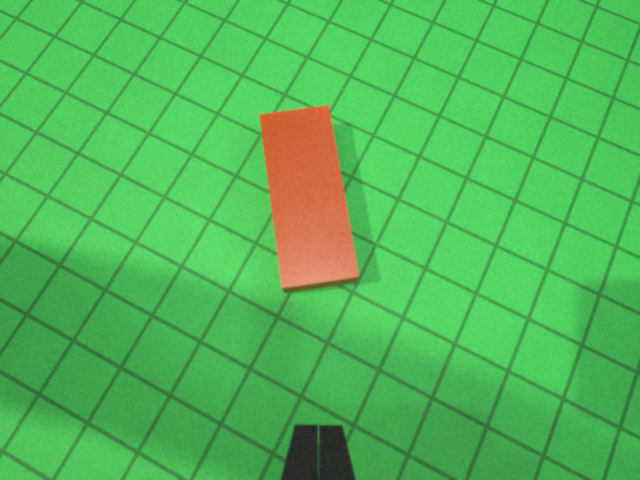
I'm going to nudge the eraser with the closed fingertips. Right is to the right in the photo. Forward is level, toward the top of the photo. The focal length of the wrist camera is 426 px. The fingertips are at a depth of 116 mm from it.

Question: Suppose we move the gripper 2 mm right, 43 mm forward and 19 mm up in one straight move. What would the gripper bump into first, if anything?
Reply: Nothing

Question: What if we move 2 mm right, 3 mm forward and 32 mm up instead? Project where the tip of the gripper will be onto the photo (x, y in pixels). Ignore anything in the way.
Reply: (329, 459)

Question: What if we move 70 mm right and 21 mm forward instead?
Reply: (564, 363)
